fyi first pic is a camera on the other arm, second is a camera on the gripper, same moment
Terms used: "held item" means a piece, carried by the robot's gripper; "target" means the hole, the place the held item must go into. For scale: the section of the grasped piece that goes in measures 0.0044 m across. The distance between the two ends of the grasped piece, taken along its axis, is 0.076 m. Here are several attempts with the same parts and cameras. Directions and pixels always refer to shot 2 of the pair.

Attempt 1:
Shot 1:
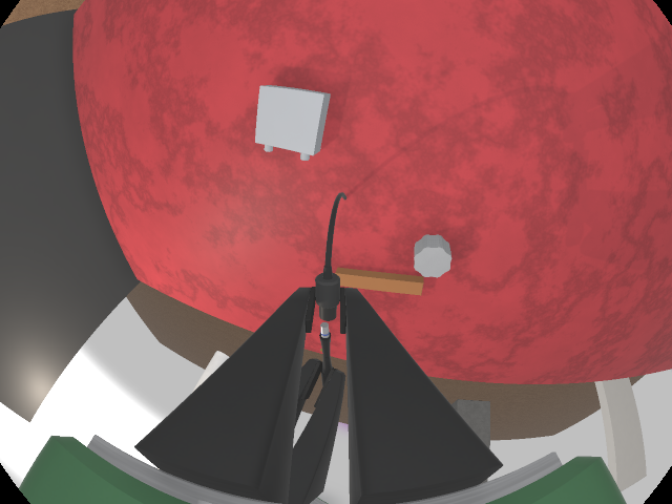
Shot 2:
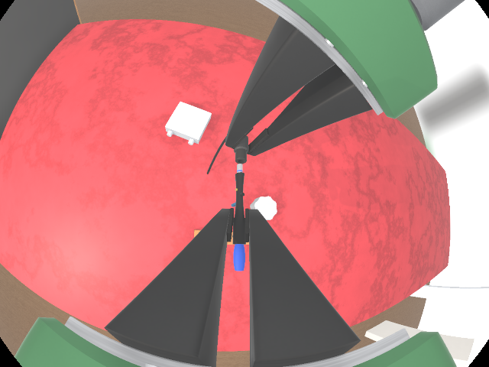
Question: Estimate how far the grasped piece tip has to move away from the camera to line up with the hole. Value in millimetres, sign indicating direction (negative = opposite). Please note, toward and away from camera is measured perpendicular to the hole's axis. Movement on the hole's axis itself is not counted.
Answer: 2.3
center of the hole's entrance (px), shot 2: (240, 161)
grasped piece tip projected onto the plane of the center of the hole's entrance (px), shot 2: (239, 159)
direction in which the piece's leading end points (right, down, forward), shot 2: [0.00, -0.91, 0.41]

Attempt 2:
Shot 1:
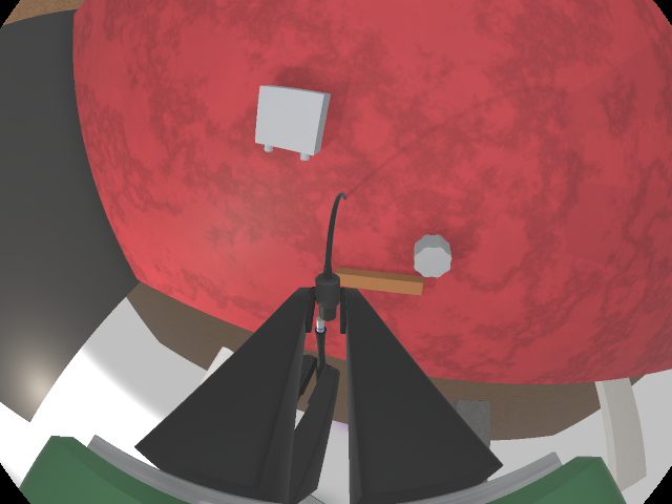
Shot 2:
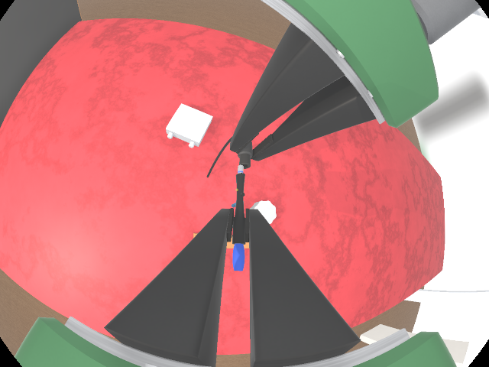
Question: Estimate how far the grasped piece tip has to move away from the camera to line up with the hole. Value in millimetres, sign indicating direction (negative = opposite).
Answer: 2.5
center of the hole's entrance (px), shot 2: (244, 166)
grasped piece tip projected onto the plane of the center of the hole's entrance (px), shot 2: (240, 164)
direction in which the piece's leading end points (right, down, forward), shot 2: [0.01, -0.89, 0.46]

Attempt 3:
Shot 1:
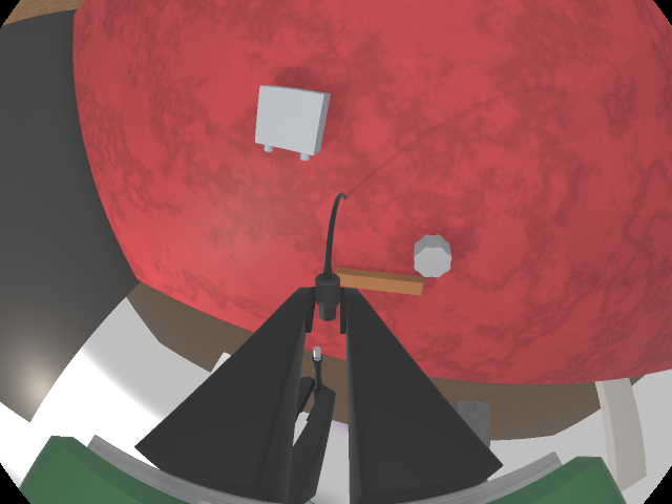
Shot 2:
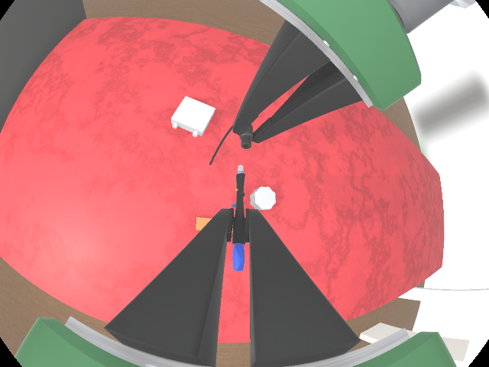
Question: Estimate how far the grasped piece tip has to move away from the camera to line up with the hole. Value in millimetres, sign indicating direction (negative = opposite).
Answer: 5.4
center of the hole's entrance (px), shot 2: (246, 146)
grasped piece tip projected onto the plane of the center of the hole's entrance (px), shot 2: (241, 142)
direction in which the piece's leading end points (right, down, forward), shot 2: [0.01, -0.89, 0.46]

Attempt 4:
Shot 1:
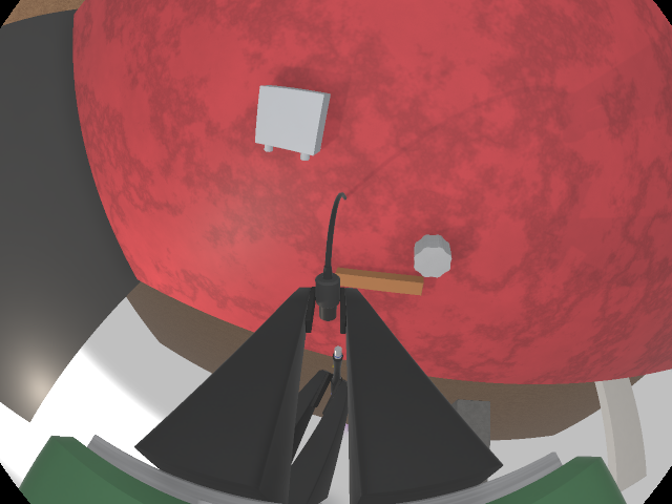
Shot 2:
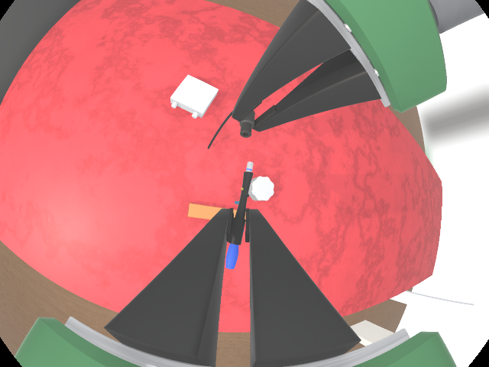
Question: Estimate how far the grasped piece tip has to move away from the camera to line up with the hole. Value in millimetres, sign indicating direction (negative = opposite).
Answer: -1.7
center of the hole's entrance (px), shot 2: (245, 134)
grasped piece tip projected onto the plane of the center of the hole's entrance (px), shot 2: (252, 136)
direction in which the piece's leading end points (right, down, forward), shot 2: [0.19, -0.95, 0.25]

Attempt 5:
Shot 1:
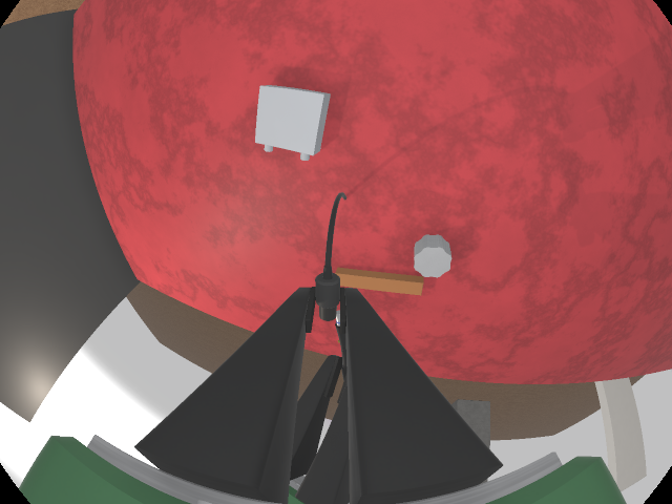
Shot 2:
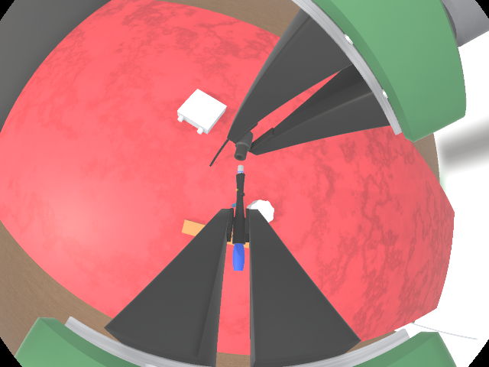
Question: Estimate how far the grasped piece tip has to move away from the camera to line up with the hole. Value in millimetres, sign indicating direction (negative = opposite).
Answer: -8.2
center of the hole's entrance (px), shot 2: (239, 157)
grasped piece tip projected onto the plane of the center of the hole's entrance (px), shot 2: (241, 163)
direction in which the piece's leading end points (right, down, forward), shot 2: [0.01, -0.89, 0.46]

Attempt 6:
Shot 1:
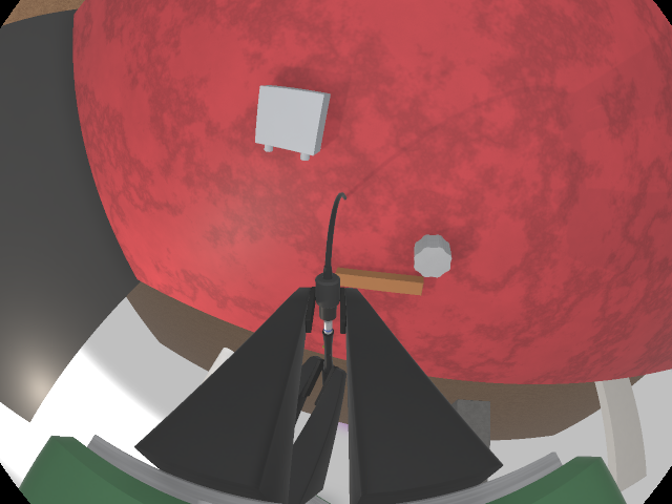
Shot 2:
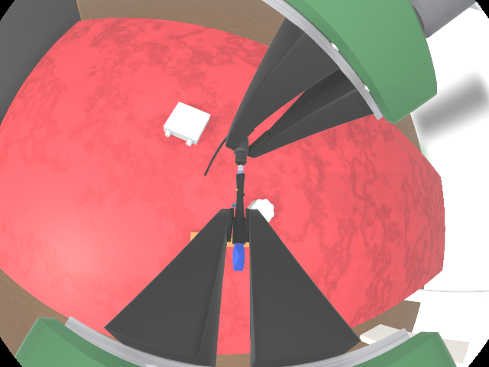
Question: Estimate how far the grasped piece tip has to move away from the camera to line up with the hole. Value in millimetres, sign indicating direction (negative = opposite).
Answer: 0.0
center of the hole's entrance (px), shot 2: (240, 162)
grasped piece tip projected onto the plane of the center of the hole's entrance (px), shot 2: (240, 162)
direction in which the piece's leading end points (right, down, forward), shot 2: [0.01, -0.89, 0.46]
